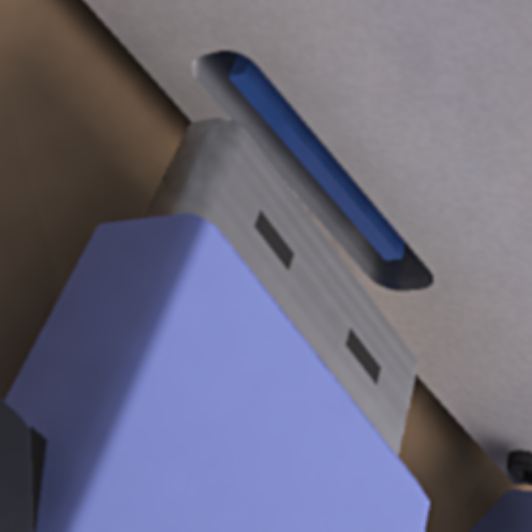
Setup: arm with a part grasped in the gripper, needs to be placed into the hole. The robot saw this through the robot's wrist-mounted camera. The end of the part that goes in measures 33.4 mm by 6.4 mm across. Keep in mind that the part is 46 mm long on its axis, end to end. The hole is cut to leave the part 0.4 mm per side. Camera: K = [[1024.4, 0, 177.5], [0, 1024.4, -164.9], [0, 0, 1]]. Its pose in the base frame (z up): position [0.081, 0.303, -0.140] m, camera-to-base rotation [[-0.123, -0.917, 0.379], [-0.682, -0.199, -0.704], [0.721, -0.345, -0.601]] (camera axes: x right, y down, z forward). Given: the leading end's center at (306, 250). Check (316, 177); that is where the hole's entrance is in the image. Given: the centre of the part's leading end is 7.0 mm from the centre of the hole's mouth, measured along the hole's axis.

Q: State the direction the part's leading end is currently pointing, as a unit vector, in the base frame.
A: [0.73, -0.69, 0.00]
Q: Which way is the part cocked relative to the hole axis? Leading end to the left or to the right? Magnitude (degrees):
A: Right, 2°
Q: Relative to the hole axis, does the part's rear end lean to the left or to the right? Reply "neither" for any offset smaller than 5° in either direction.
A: neither
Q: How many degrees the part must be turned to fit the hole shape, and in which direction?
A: 3° counterclockwise
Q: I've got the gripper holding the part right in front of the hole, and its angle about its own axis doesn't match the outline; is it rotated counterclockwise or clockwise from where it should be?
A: It's rotated 3° clockwise from where it should be.
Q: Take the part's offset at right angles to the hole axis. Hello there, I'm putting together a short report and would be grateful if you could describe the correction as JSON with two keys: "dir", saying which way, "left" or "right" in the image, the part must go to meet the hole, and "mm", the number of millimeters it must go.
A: {"dir": "left", "mm": 1.0}
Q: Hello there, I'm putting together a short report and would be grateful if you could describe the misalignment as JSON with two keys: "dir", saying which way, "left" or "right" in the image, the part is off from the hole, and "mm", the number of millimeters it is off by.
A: {"dir": "right", "mm": 1.0}
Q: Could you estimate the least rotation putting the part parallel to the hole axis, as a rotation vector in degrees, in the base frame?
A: [0, 0, 3]
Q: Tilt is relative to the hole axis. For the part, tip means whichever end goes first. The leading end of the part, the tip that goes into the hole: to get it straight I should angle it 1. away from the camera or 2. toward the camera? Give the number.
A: 2
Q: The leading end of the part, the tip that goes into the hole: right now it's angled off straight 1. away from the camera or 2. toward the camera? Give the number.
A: 1
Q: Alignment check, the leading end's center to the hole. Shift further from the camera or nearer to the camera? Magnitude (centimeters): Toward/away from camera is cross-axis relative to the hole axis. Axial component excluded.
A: Nearer, 0.08 cm
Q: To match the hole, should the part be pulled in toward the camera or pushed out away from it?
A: Pulled in
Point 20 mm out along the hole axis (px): (253, 381)
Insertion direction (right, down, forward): [0.35, -0.57, 0.75]
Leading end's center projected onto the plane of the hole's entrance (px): (325, 186)
